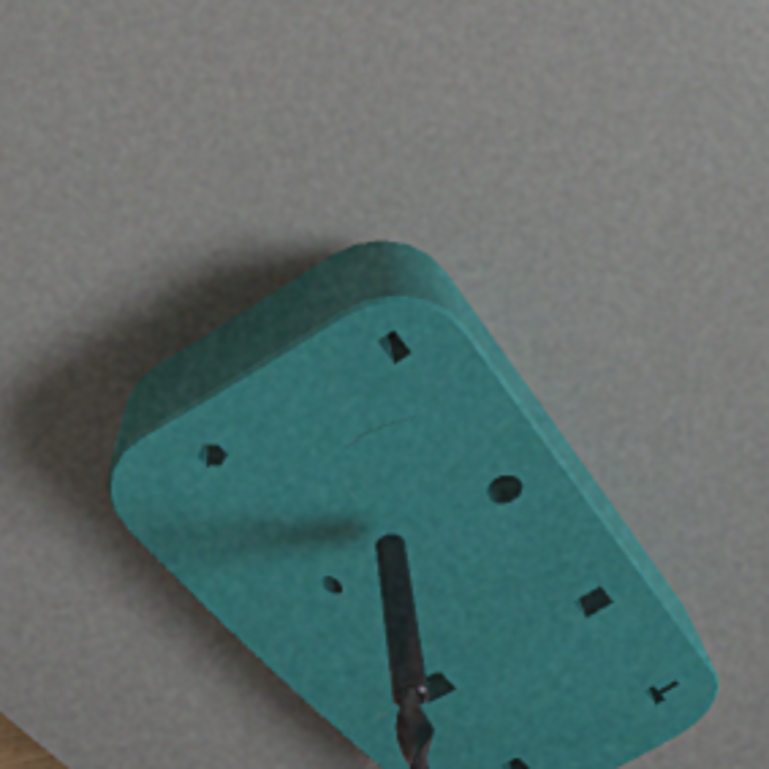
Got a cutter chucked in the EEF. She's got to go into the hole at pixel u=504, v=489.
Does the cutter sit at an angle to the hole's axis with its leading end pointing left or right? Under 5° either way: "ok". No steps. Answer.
ok
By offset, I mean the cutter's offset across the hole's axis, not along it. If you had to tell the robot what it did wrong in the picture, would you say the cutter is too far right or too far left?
I'd say it's too far left.
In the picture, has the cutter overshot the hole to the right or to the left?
It has overshot to the left.
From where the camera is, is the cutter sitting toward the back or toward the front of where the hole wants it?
back
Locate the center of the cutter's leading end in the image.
[390, 543]
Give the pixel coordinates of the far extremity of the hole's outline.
[507, 503]
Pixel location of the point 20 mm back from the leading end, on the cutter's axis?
[405, 659]
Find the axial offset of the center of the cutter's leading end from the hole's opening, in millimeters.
3.4
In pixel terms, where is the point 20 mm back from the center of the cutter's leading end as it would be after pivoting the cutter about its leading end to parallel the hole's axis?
[408, 660]
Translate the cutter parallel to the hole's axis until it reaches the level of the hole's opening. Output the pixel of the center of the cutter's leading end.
[387, 526]
